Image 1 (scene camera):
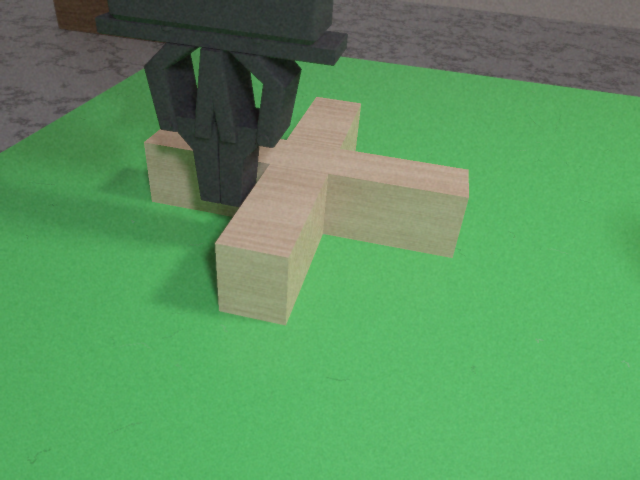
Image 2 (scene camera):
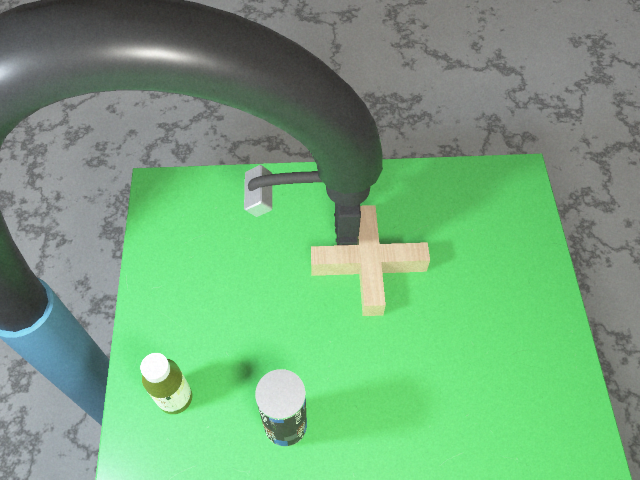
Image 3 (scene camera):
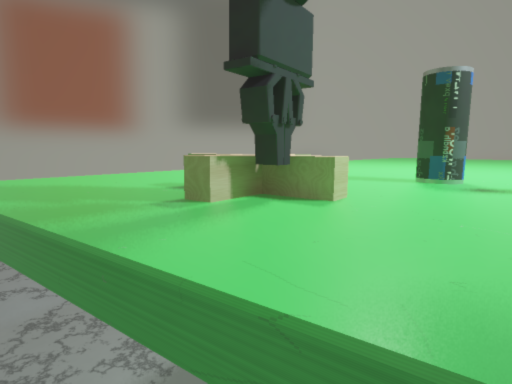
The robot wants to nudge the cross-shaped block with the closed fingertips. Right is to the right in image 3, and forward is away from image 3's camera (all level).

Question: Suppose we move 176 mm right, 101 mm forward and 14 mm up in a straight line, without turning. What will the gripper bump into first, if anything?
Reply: The cross-shaped block
